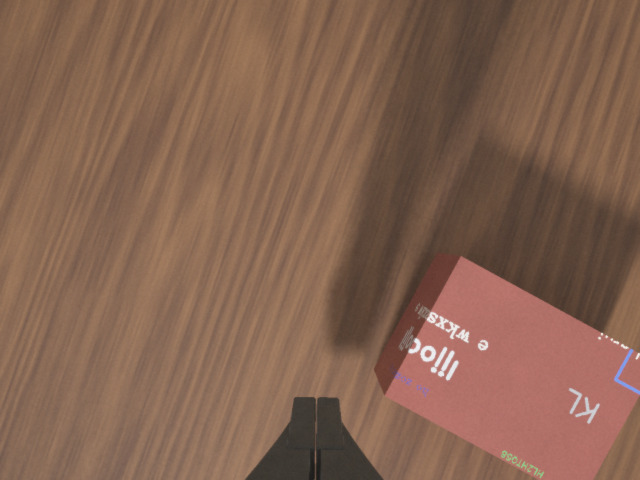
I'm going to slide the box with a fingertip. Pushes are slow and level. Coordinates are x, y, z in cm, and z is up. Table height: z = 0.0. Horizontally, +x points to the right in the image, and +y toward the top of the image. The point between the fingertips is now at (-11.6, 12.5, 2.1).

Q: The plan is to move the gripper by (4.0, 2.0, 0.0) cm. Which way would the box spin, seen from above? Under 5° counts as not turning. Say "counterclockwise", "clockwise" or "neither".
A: clockwise
